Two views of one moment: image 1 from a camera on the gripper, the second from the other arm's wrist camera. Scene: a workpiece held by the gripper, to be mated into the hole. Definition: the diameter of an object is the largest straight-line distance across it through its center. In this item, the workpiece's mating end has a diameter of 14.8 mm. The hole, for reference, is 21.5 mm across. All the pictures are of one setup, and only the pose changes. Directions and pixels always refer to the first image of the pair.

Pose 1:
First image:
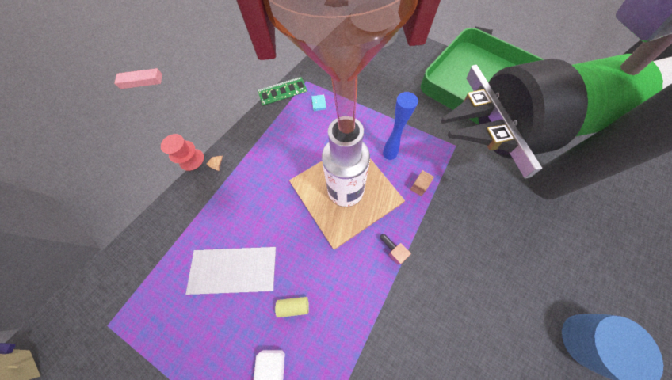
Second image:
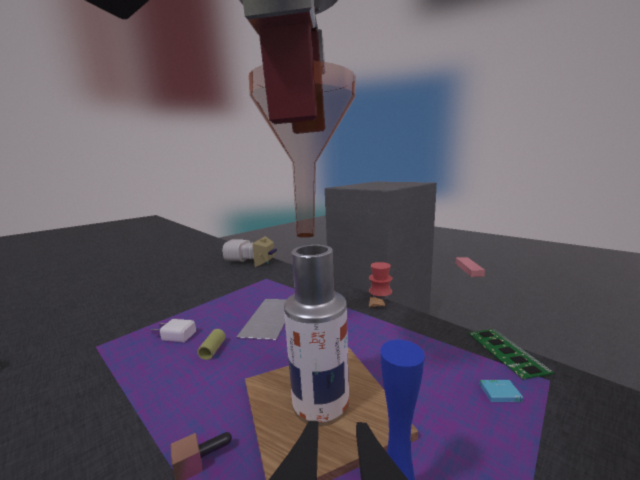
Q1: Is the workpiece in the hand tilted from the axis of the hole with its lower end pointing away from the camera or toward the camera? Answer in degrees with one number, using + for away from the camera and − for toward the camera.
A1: -2
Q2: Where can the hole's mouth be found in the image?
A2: (345, 130)
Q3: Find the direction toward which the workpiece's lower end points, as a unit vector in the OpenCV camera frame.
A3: [0.05, 0.42, 0.91]
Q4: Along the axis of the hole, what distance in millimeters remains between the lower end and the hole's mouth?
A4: 10.2 mm

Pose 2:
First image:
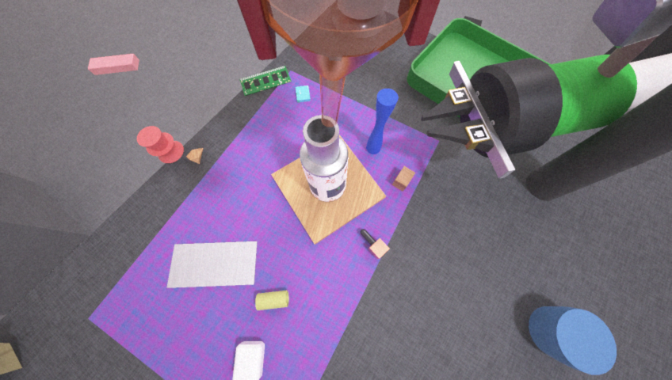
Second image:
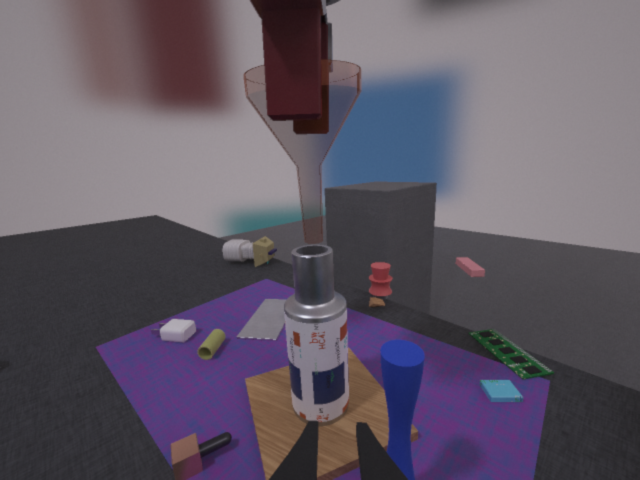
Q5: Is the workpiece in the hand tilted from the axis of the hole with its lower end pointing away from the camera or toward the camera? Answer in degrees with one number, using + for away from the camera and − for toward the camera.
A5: 0
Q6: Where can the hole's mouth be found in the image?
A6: (321, 130)
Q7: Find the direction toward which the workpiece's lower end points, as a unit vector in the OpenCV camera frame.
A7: [-0.08, 0.34, 0.94]
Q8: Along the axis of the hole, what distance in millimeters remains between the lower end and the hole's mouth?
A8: 8.4 mm

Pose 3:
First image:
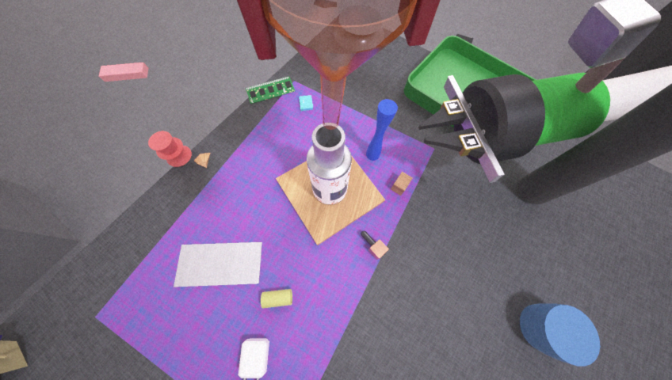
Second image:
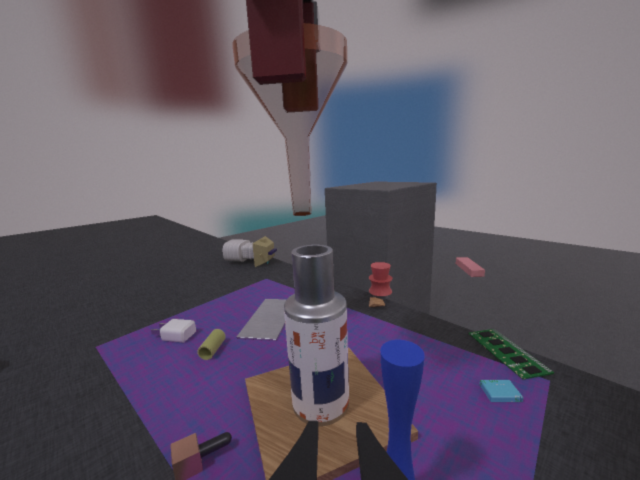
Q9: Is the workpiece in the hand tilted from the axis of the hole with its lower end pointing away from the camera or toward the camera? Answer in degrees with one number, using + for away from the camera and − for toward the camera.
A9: 0
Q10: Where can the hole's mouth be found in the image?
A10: (328, 136)
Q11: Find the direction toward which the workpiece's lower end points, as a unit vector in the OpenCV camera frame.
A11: [-0.07, 0.37, 0.93]
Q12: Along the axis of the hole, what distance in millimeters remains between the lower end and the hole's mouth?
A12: 24.9 mm

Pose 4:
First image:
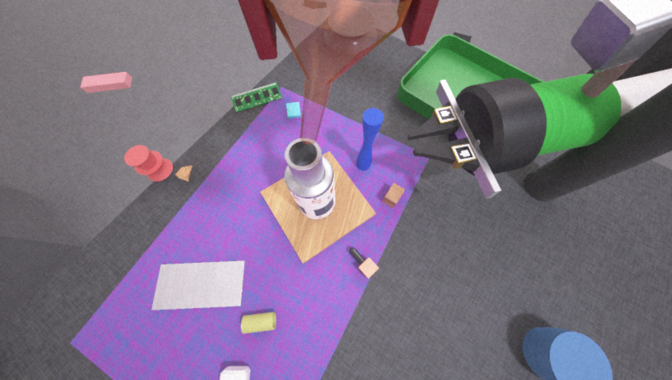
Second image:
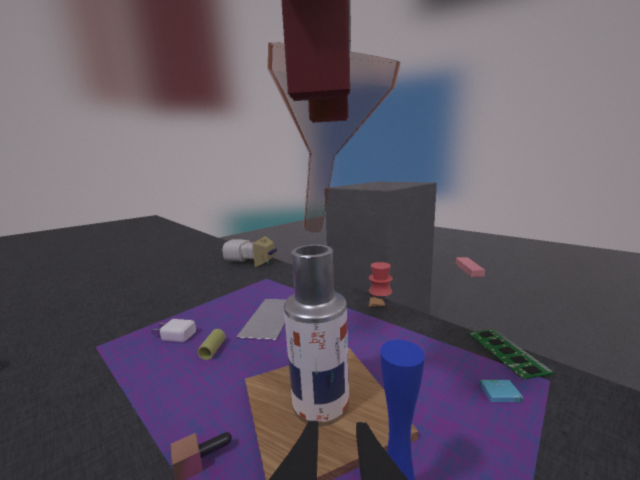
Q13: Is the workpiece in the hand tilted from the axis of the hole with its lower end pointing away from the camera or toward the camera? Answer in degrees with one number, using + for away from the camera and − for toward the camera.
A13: -9
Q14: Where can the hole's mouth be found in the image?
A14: (302, 153)
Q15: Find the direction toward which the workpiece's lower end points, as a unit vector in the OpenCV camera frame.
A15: [-0.23, 0.55, 0.81]
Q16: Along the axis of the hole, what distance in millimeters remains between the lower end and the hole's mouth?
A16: 16.6 mm

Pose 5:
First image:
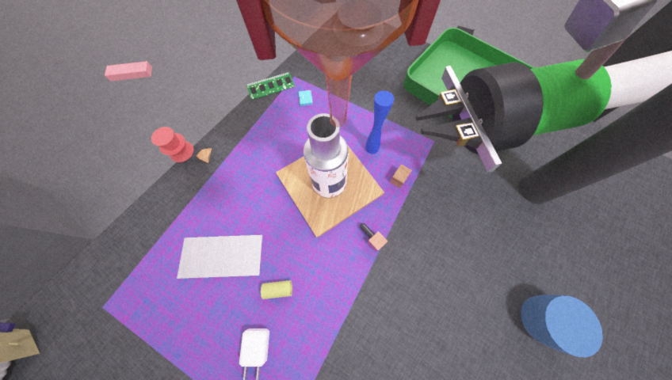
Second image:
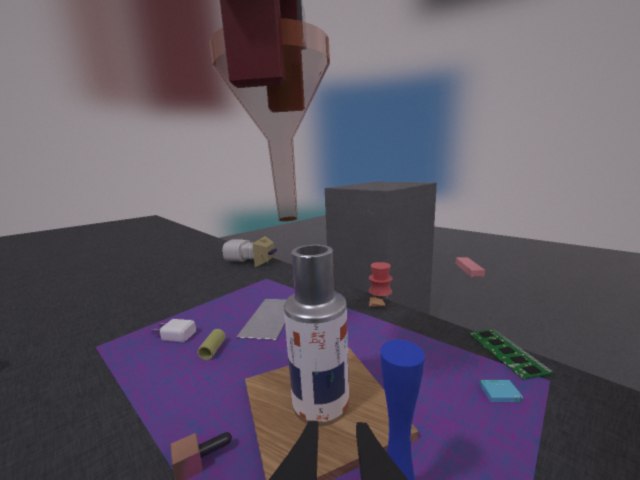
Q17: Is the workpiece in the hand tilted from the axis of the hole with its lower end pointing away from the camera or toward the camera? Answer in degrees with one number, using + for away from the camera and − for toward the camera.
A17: 1
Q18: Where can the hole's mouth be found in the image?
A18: (323, 126)
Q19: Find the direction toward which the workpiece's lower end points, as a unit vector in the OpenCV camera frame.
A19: [-0.01, 0.34, 0.94]
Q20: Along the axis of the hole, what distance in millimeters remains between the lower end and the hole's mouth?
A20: 23.6 mm
